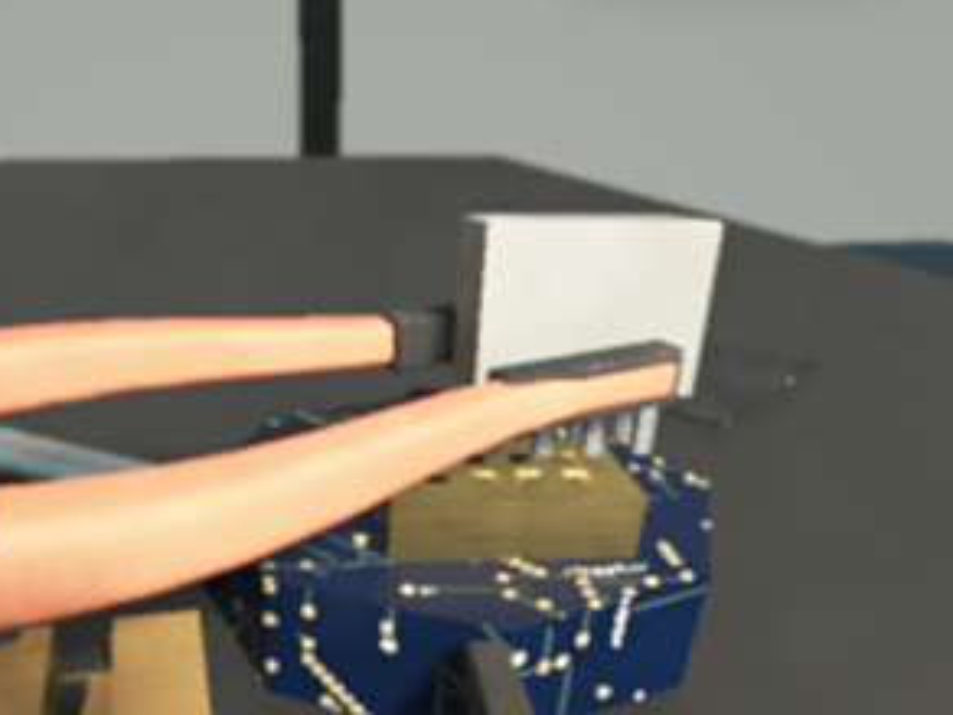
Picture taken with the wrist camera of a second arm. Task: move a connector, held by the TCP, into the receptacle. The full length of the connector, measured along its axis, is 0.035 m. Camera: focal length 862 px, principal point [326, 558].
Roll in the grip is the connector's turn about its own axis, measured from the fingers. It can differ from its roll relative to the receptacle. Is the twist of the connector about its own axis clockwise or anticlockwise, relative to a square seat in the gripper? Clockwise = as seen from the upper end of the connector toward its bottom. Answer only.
Clockwise
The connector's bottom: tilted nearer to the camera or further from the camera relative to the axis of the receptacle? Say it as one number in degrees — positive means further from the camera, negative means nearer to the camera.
-5
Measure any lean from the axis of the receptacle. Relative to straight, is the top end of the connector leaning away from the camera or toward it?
It leans 5 degrees away from the camera.
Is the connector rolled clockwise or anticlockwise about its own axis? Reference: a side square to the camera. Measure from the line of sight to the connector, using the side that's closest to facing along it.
Anticlockwise
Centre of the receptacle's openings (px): [502, 467]
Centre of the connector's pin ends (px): [557, 445]
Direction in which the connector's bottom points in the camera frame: [-0.01, 0.91, 0.42]
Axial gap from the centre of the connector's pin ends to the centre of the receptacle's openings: 0.61 cm
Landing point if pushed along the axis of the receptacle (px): [552, 480]
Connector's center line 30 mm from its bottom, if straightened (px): [586, 254]
